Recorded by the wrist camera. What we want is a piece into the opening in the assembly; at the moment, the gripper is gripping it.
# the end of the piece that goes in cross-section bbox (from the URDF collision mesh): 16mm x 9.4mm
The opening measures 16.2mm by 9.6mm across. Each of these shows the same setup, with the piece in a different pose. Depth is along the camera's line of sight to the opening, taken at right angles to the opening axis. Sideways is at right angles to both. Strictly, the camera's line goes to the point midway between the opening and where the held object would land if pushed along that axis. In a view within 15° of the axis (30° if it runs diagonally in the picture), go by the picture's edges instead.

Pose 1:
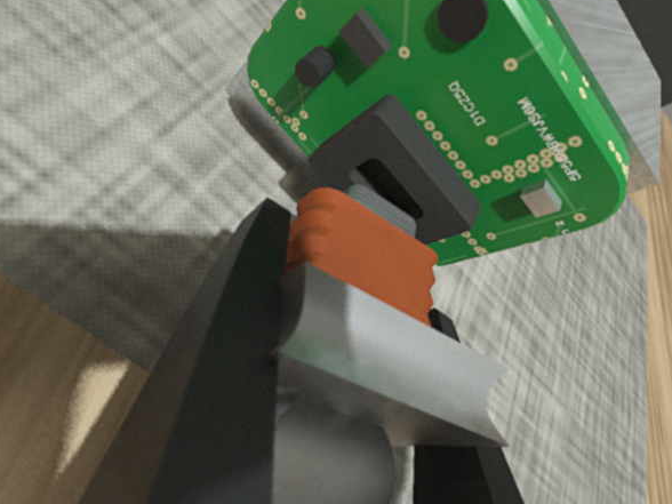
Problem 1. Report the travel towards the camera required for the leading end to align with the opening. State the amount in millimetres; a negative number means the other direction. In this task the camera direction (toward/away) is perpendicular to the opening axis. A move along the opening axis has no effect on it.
0.0
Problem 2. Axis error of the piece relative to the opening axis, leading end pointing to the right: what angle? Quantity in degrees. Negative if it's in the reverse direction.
-16
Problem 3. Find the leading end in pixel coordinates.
(374, 211)
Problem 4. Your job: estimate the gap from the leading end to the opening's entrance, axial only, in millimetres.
5.7 mm

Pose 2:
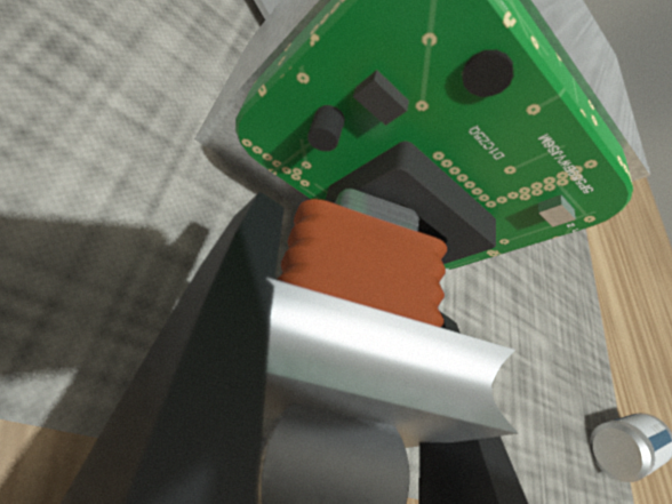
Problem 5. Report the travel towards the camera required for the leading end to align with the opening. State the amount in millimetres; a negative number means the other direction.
-5.8
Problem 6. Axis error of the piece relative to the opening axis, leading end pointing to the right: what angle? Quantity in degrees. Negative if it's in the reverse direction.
-1
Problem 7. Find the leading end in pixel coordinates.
(374, 212)
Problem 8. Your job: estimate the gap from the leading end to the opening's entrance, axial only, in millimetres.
1.1 mm

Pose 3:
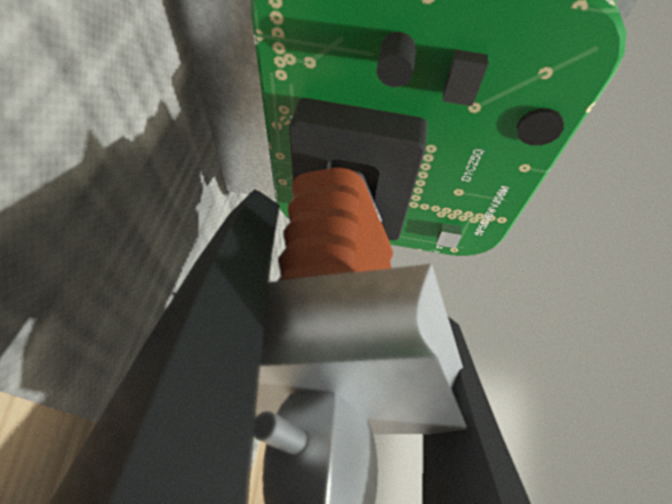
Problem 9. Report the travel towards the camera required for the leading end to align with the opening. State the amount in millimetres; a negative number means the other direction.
0.0
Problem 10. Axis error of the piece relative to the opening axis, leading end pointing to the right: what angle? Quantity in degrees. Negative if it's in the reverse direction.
-6
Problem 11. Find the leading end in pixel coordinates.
(349, 200)
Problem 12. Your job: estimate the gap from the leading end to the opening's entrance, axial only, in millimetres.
2.4 mm
